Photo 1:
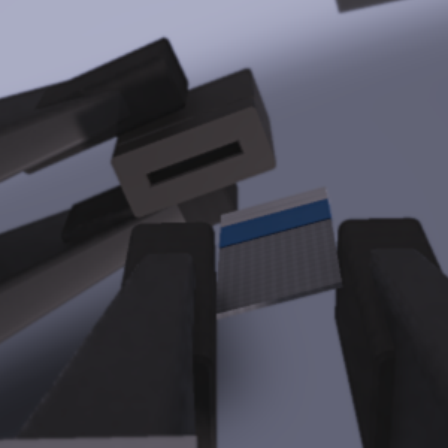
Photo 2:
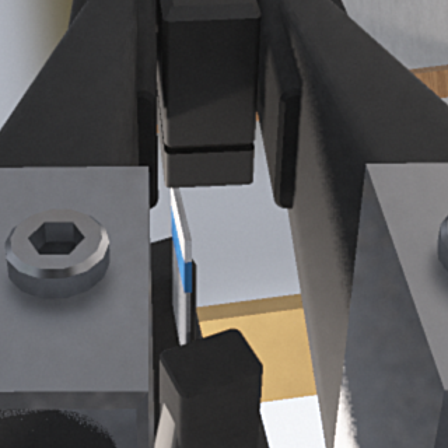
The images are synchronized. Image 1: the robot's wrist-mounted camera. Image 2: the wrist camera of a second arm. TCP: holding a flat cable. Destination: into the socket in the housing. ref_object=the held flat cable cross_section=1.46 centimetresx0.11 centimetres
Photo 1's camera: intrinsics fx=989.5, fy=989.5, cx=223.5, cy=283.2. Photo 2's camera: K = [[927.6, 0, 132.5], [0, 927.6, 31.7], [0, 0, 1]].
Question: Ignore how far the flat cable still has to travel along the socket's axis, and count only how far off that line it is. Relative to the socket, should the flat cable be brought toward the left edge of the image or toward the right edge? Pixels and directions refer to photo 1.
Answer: It should be brought toward the left edge.
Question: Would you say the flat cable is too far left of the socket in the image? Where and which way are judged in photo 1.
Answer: No
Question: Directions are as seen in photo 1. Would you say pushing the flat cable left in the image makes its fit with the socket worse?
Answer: No
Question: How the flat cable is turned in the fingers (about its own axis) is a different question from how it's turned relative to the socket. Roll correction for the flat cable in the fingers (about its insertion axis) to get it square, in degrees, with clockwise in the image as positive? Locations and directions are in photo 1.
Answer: 16°
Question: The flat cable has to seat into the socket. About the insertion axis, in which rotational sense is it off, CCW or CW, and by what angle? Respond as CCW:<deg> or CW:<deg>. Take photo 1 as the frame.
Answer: CW:3
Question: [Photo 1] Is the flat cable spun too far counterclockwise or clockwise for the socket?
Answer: Clockwise
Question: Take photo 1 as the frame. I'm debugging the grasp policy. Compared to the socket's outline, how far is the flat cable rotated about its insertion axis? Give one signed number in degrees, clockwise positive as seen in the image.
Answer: 3°
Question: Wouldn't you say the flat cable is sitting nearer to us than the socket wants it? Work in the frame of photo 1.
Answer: Yes
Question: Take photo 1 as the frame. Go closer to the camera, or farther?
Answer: Farther.
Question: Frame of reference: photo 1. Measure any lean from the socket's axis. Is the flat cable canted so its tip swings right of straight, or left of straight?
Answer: Right
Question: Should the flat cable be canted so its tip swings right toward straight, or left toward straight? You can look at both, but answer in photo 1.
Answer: Left
